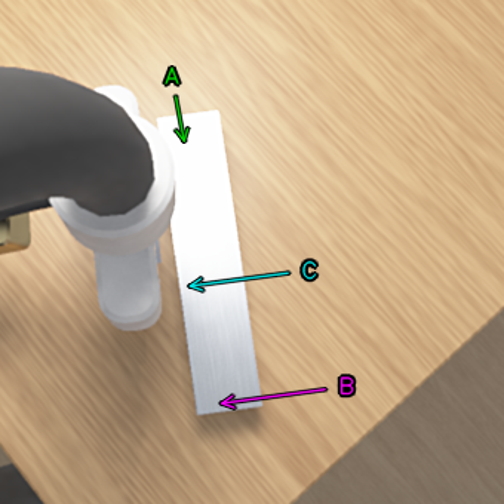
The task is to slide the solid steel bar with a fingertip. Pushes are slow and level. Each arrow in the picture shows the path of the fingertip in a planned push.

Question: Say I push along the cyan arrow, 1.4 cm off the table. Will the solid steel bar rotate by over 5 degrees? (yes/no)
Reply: yes
